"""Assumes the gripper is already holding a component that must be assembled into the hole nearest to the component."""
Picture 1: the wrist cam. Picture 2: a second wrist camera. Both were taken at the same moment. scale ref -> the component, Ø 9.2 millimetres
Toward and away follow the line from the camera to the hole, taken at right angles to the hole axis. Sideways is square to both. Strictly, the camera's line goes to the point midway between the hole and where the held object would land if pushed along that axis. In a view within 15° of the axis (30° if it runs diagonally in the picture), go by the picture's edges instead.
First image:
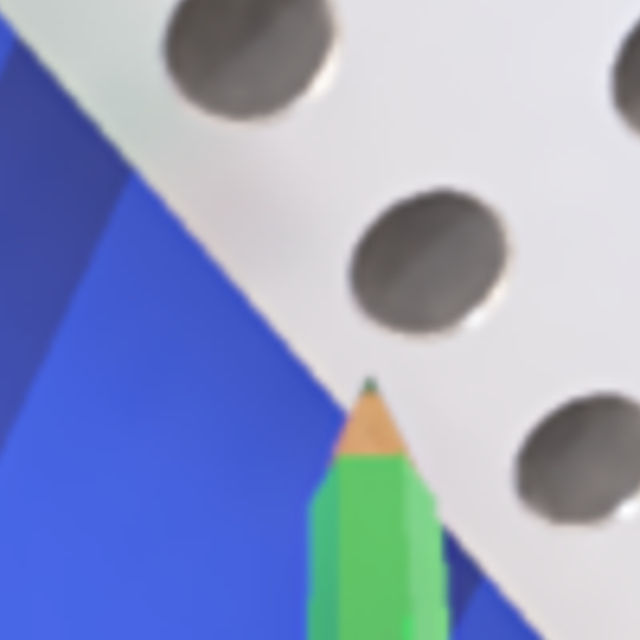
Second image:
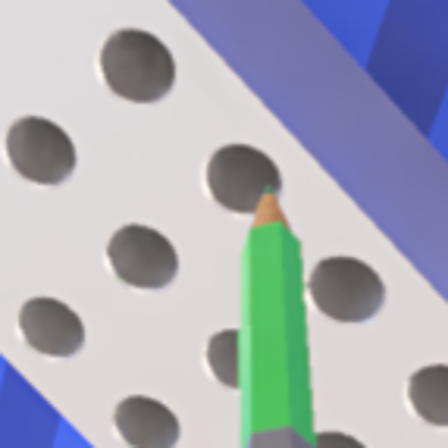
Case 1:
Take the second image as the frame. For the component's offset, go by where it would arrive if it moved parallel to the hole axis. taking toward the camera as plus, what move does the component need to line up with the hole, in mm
-8 mm

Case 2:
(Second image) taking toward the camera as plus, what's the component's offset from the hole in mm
+8 mm

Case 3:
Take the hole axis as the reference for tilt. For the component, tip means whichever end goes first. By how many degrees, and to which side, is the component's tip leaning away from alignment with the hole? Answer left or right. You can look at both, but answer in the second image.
14 degrees, left

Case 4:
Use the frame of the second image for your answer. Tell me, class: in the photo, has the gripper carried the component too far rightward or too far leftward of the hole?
It has carried it too far rightward.

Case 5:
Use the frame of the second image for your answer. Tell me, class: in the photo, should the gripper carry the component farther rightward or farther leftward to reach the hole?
It should carry it farther leftward.

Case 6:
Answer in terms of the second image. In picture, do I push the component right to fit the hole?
No
